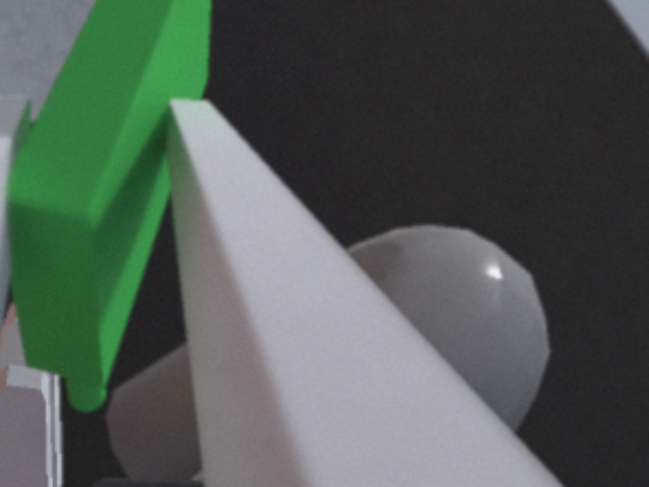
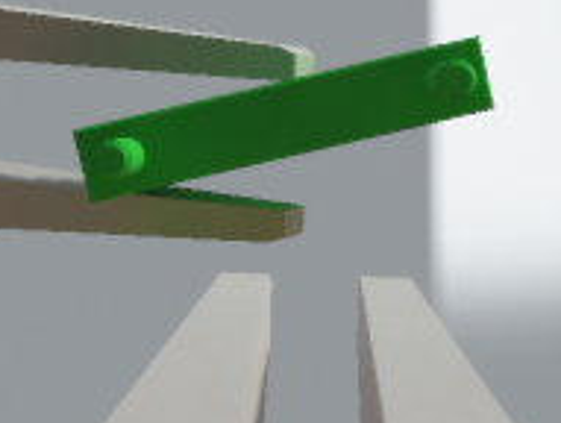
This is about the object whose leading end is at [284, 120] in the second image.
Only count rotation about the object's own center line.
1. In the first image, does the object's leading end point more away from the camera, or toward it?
Away
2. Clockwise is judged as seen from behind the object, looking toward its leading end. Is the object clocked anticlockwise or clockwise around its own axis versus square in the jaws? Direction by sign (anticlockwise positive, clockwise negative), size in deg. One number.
-17
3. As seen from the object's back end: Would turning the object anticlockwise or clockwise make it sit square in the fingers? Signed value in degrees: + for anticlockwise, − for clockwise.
17
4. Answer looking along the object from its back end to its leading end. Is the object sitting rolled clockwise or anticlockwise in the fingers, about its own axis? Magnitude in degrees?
17° clockwise
